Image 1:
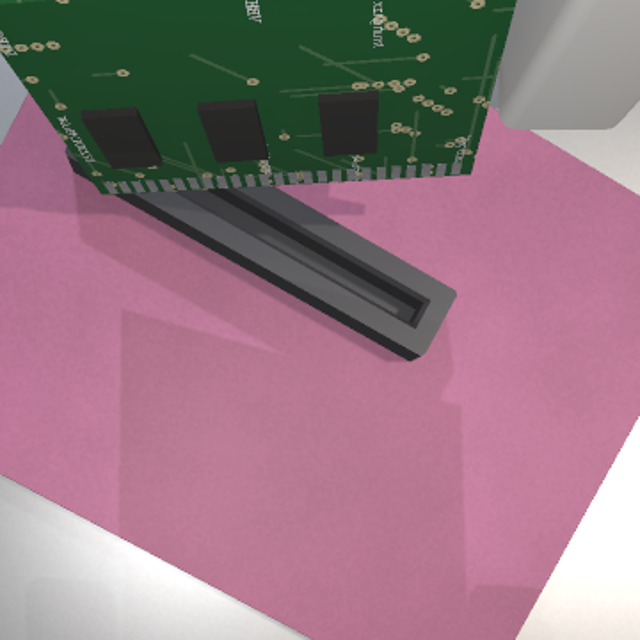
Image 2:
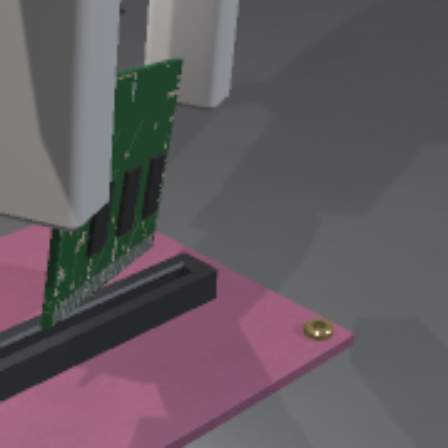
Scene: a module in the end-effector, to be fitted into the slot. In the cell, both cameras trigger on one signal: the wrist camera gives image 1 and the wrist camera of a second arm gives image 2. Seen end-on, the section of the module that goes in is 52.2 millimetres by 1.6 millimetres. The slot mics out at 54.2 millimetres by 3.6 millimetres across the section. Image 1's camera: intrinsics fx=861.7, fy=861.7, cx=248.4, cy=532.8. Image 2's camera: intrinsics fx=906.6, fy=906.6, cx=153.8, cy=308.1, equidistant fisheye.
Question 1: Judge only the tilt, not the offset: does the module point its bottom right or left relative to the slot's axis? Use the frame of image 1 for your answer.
right
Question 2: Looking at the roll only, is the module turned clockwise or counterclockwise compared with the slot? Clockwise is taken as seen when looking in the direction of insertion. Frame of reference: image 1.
counterclockwise
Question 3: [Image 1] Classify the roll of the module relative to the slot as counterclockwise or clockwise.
counterclockwise
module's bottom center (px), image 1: (281, 180)
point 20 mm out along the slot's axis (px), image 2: (86, 222)
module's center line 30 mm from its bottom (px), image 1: (253, 54)
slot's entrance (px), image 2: (91, 309)
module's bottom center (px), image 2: (103, 282)
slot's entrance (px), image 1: (264, 224)
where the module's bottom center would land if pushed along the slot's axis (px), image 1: (276, 198)
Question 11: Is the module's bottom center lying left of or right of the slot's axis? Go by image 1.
right
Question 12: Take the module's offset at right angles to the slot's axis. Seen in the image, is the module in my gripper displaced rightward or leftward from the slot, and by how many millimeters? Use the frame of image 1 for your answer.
Rightward, 0.8 mm
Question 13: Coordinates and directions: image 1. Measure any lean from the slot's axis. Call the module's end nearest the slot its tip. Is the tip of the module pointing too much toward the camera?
Yes
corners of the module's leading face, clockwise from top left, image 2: (41, 327), (144, 246), (151, 248), (49, 329)
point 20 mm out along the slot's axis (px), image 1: (275, 178)
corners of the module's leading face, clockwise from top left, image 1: (106, 184), (465, 164), (466, 175), (106, 195)
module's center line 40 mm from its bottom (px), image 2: (132, 83)
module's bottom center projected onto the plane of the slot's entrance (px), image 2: (104, 317)
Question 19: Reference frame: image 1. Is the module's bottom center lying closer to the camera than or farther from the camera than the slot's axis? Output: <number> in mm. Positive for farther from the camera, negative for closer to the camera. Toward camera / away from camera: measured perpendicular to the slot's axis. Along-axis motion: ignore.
4.1
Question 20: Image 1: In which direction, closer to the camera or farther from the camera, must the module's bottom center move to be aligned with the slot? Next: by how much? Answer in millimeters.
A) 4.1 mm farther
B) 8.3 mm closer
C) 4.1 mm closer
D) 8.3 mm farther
C
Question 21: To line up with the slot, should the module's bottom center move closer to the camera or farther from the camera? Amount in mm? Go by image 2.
farther, 3.3 mm
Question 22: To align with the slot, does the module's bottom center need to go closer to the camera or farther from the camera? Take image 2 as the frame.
farther
